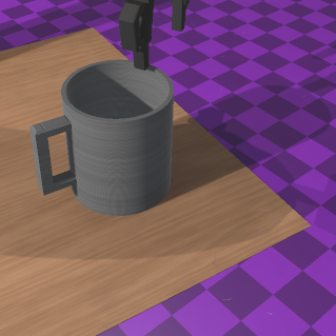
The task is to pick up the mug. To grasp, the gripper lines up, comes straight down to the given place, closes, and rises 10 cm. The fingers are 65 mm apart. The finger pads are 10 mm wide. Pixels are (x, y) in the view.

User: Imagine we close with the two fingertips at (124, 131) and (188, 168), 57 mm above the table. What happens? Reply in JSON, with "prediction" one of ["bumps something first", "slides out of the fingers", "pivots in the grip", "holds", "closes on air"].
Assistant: {"prediction": "holds"}
